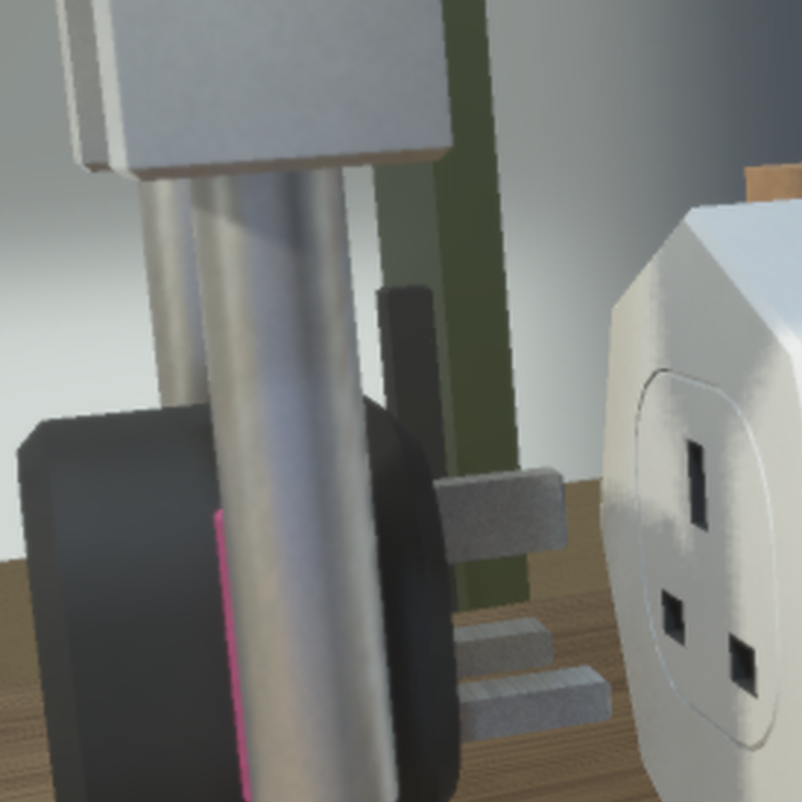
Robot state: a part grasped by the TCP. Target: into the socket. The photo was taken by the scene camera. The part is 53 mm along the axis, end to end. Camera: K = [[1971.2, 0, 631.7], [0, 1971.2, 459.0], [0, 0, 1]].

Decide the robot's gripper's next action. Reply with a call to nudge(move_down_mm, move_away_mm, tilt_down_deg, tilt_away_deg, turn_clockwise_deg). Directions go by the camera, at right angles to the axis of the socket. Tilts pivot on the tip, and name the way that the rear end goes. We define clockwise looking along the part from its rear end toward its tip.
nudge(-0.5, -0.1, 0, 0, 0)
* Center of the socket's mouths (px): (701, 554)
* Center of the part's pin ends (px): (567, 576)
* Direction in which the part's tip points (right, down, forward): [0.95, -0.11, 0.29]
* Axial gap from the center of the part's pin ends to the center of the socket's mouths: 14.9 mm
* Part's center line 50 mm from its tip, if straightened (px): (72, 643)
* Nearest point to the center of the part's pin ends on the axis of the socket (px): (566, 572)
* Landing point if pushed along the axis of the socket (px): (701, 558)
